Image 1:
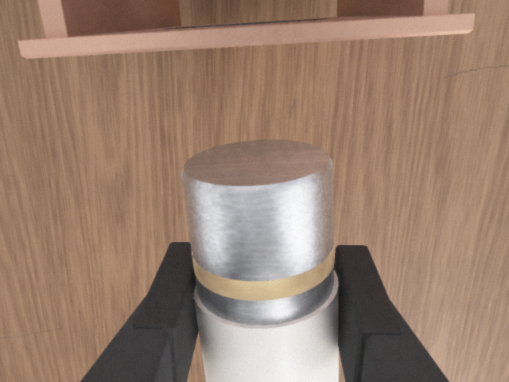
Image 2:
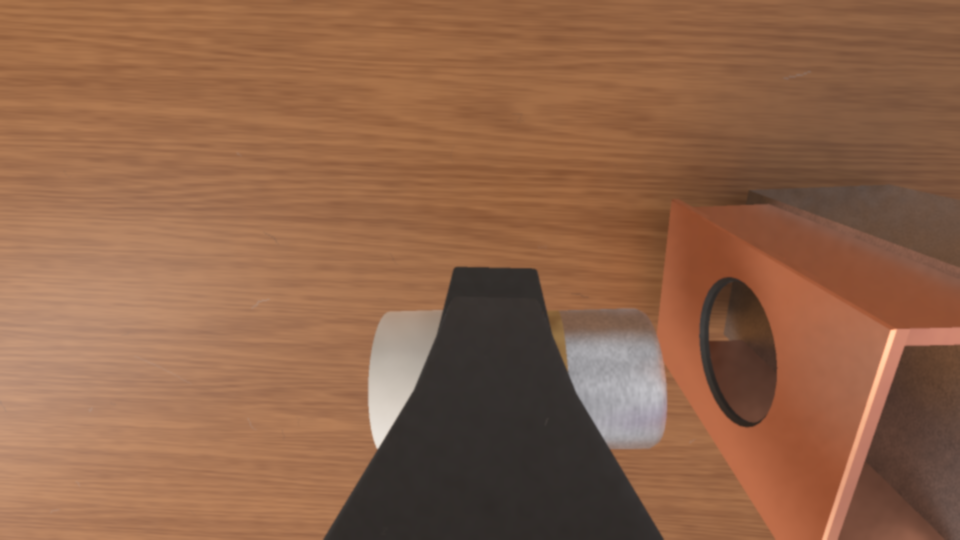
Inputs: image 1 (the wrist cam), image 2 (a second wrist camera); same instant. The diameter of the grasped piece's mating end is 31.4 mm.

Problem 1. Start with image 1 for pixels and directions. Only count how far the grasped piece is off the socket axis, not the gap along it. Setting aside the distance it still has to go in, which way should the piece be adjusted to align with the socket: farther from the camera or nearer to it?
Farther
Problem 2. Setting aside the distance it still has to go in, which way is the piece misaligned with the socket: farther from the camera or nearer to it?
Nearer
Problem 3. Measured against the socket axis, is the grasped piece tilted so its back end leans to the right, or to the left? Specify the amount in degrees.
right, 0.8°
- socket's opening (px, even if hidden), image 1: (247, 35)
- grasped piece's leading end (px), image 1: (256, 159)
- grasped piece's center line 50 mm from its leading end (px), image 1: (270, 350)
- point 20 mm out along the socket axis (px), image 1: (252, 130)
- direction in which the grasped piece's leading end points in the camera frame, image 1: [-0.07, -0.92, -0.38]
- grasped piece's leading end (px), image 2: (644, 375)
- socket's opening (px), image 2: (731, 349)
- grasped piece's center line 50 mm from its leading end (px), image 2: (431, 380)
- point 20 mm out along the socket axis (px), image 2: (649, 351)
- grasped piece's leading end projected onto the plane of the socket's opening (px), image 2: (750, 373)
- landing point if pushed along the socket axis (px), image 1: (249, 36)
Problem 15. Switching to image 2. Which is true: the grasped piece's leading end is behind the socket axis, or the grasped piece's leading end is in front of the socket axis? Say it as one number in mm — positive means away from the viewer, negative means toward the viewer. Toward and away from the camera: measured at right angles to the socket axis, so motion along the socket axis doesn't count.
-7.1
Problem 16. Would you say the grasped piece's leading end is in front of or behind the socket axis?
in front
